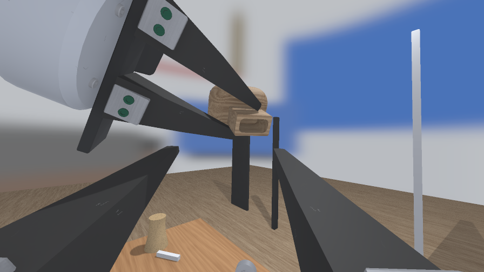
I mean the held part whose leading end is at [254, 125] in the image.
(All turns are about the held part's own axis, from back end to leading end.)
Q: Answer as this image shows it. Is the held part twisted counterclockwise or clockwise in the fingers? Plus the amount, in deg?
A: counterclockwise, 24.7 degrees

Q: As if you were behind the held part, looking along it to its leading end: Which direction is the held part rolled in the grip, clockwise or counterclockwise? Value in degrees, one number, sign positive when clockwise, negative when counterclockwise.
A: +24.7

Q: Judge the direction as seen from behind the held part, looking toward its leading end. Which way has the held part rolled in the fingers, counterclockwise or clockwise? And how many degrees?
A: clockwise, 24.7 degrees

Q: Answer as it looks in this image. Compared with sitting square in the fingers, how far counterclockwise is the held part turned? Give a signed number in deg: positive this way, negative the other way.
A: +24.7
